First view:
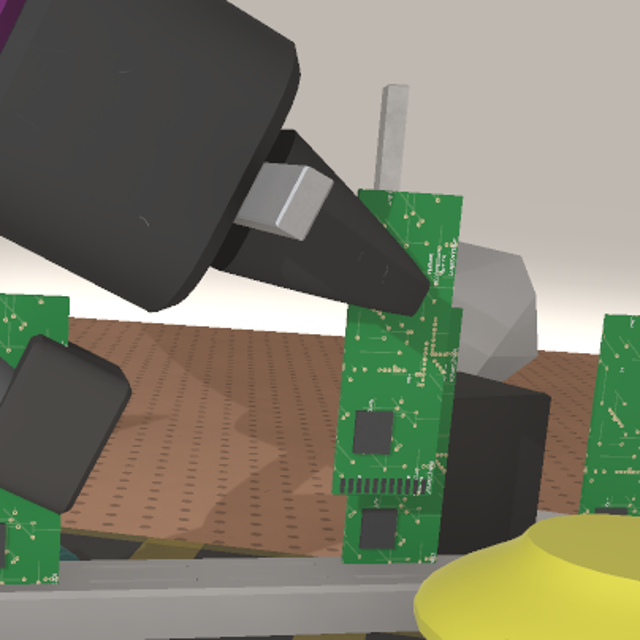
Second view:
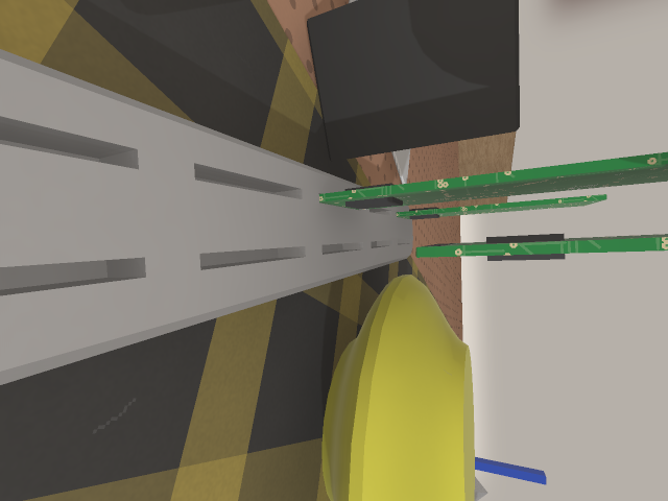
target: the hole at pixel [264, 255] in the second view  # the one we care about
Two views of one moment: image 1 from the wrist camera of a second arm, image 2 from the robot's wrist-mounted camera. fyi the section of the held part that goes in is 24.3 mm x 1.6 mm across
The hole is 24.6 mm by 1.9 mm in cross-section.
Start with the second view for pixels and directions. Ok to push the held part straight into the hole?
No. Move the held part 23.3 mm to the near side. Then push it straight in.
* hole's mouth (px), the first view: x=278, y=578
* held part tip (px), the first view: x=381, y=494
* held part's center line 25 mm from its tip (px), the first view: x=392, y=388
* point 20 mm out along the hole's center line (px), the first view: x=285, y=494
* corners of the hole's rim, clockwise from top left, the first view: x=225, y=577, x=327, y=575, x=330, y=578, x=227, y=580
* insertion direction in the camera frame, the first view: [-0.07, 0.97, 0.23]
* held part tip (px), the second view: x=428, y=249
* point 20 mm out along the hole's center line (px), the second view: x=396, y=250
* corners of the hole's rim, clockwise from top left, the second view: x=199, y=253, x=305, y=246, x=305, y=256, x=200, y=270
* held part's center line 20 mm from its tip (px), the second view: x=554, y=244
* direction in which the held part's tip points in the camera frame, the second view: [-0.91, 0.04, 0.42]
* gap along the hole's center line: 20.2 mm
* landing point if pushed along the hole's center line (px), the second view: x=330, y=253
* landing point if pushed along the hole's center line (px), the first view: x=373, y=577
